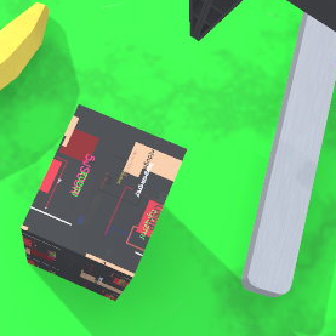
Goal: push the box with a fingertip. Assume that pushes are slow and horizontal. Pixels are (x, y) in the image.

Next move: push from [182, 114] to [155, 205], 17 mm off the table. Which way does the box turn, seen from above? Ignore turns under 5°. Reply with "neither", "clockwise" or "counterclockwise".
clockwise
